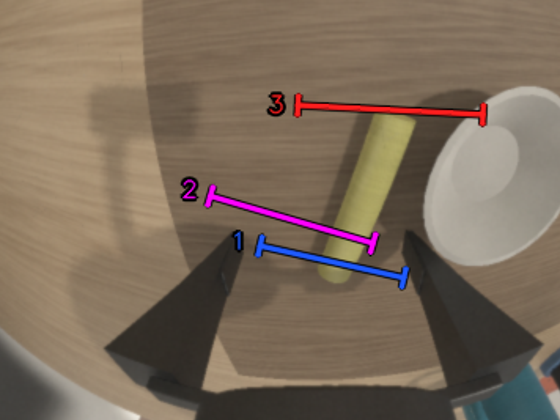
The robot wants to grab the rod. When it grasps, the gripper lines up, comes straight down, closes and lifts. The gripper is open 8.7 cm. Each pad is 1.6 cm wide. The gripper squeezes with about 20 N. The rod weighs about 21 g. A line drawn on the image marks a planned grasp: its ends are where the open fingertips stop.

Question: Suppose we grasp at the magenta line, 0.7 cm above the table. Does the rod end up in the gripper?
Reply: Yes
